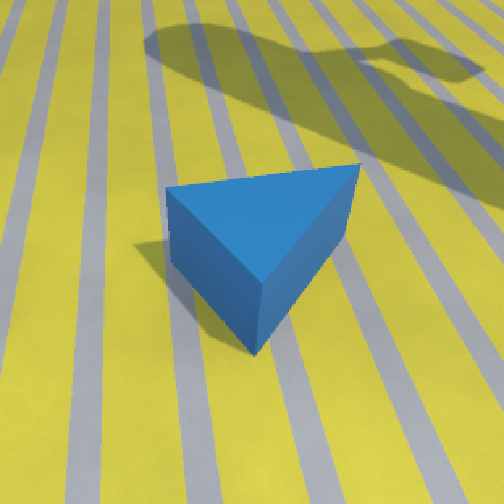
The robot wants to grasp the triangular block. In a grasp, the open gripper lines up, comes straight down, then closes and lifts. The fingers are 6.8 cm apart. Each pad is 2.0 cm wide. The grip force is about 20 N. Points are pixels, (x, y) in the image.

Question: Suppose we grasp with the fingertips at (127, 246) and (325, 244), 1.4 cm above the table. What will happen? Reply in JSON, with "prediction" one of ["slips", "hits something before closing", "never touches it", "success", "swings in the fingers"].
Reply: {"prediction": "hits something before closing"}
